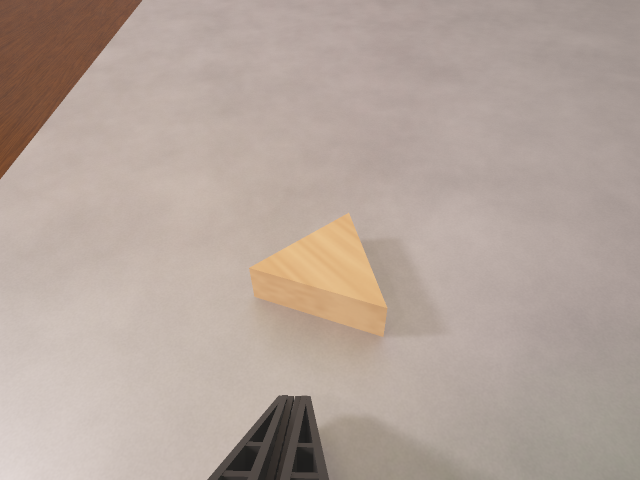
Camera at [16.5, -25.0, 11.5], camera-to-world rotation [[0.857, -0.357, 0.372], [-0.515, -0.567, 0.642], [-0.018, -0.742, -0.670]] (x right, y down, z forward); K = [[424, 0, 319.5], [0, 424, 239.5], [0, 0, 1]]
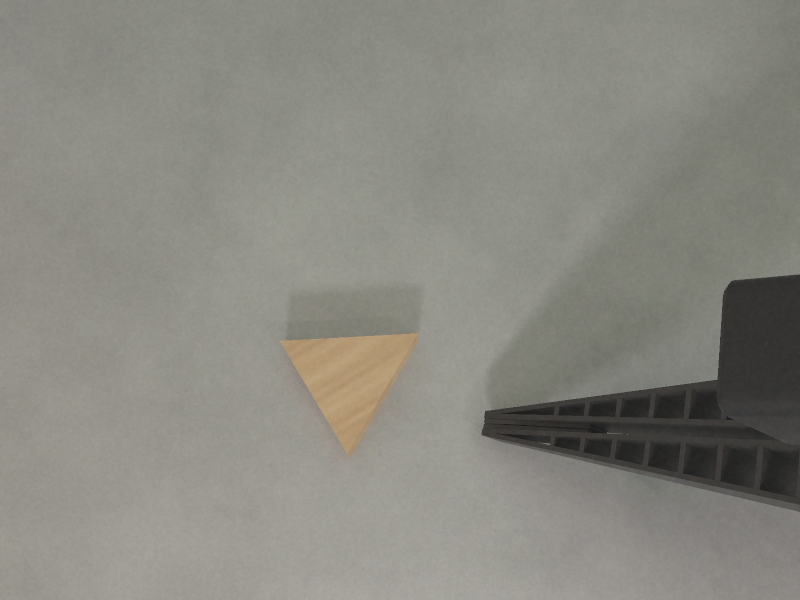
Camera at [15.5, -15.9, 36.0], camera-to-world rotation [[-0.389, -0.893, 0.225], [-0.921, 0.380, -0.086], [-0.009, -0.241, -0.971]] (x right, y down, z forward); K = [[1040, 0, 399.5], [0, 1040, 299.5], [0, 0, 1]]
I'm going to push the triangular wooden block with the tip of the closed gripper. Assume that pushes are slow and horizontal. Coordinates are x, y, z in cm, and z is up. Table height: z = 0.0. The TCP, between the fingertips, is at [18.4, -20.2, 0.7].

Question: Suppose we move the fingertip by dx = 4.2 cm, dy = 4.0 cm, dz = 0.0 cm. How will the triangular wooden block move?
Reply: It slides, and turns counterclockwise by about 35° (seen from above).

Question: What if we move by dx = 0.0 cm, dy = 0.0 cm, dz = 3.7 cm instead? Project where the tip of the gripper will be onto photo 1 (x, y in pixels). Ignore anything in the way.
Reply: [283, 330]

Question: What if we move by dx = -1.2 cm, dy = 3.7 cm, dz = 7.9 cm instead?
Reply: [111, 72]

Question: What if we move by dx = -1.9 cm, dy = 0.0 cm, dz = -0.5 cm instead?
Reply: [227, 465]

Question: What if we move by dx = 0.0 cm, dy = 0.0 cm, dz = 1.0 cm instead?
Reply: [292, 397]
